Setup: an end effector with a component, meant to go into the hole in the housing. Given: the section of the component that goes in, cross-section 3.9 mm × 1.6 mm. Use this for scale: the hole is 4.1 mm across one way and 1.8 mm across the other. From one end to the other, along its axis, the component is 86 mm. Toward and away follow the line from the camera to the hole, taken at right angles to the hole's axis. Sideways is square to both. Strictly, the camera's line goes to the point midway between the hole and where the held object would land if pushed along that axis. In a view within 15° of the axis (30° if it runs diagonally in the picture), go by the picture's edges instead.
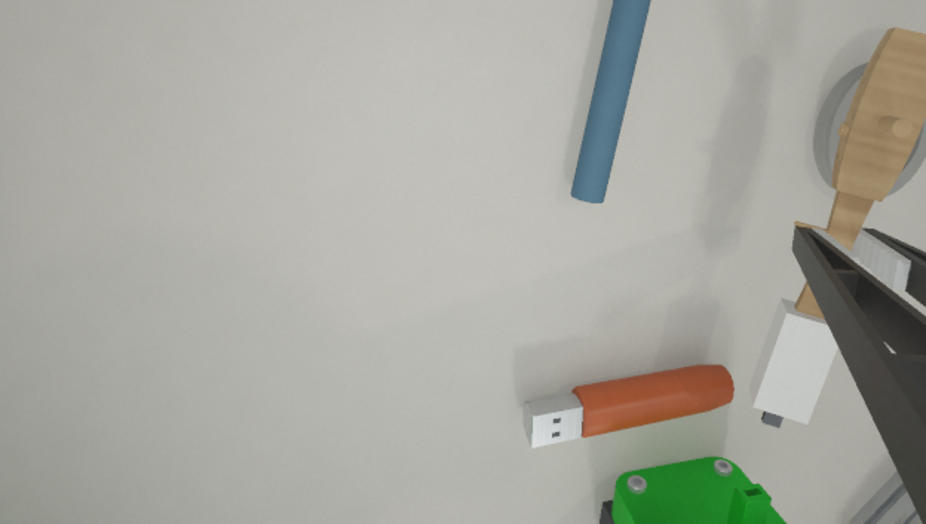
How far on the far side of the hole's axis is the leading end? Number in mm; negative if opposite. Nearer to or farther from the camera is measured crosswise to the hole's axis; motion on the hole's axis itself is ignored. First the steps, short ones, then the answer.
Leading end at [770, 423], hole at [753, 492]
Gap along the axis ≈ 19.3 mm
Pushed straight in, it lands at [753, 495]
Its miss has a component of 3.1 px to the near side
Scale that way ≈ 2.88 px/mm
Offset = 3.1 / 2.88 = 1.1 mm
=> -1.1
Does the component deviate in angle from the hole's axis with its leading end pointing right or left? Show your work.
Leading end at [770, 423]
50 mm back along its center line: [848, 214]
If it were straight, that would be at [818, 209]
The difference has a component of 30.0 px right
At about 5.41 px/mm, that's 30.0 / 5.41 = 5.5 mm
Its back end leans asin(5.5 / 50) = 6° that way, so its leading end points left
=> left
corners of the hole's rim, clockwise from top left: [743, 490], [757, 487], [762, 493], [748, 496]
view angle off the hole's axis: 52 deg
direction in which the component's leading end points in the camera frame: [-0.24, 0.94, 0.24]
